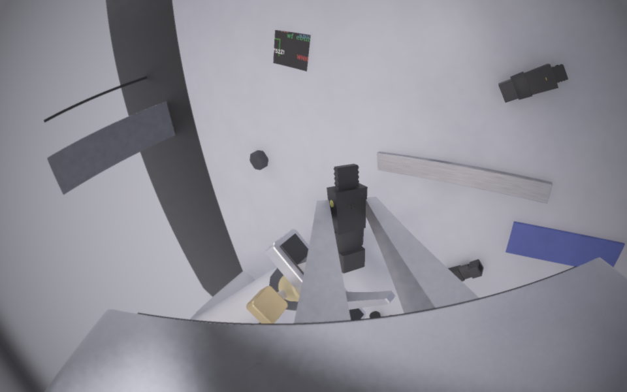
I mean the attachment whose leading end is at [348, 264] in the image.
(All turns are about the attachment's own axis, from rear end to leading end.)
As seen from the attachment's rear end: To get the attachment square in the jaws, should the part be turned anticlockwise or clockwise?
clockwise

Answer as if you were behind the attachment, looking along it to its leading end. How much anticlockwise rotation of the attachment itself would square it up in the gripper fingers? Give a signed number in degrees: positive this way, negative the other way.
-21
